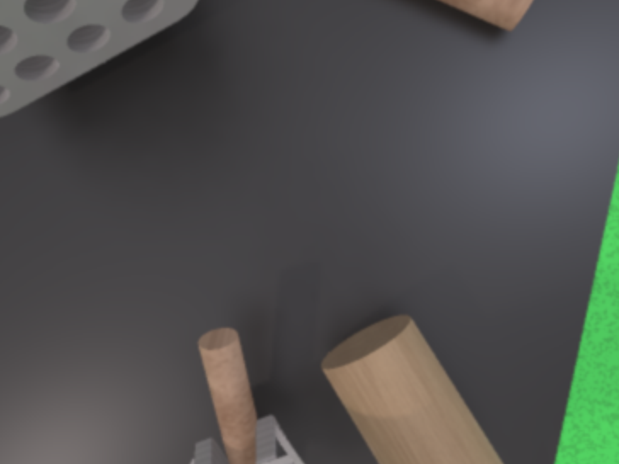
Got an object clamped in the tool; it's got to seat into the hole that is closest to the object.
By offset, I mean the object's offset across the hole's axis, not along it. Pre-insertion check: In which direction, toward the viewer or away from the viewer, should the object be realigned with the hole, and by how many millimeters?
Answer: Toward the viewer, 3.5 mm
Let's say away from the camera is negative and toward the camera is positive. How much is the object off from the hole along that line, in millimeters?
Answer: -3.5 mm
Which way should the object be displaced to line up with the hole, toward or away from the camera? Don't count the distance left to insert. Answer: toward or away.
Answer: toward
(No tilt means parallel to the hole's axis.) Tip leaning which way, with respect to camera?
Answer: Toward the camera.
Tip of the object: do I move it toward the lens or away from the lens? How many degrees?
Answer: Away from the lens, 23°
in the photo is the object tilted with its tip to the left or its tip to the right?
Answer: right
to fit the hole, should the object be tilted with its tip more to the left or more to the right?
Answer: left
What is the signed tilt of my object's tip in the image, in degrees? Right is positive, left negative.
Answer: 8°
